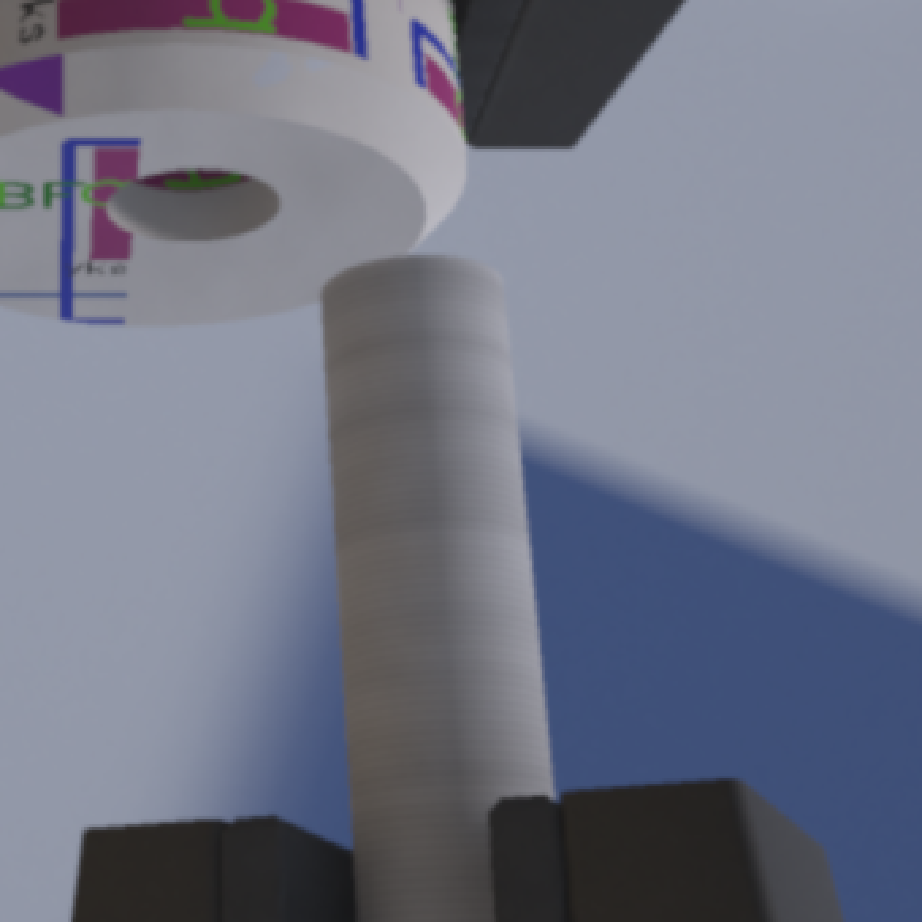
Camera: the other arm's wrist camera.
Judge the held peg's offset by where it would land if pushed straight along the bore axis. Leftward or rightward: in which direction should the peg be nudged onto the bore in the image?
Leftward
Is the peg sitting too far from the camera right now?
No
